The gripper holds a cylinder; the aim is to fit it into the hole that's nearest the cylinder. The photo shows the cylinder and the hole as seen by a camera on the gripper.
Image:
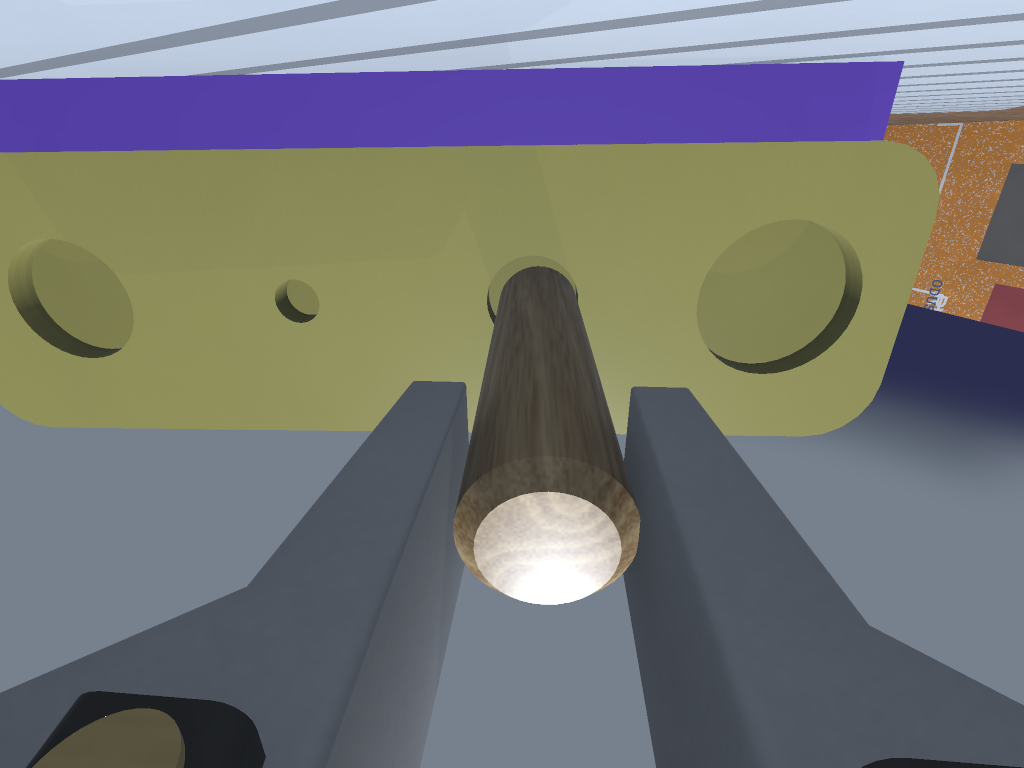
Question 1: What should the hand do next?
It's lined up and straight, so push it straight in.
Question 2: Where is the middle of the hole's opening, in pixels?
(532, 301)
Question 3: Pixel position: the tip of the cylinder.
(537, 302)
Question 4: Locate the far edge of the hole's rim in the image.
(534, 344)
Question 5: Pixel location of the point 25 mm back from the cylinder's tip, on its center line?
(539, 343)
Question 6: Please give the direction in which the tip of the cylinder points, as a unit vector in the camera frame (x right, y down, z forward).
[0.05, -0.42, 0.90]
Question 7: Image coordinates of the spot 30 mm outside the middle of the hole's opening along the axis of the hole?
(533, 352)
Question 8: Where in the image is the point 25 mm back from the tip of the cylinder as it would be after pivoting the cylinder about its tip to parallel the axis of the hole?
(539, 343)
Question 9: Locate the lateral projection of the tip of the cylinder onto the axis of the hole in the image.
(532, 303)
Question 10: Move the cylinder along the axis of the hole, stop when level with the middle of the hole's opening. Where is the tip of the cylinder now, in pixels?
(537, 300)
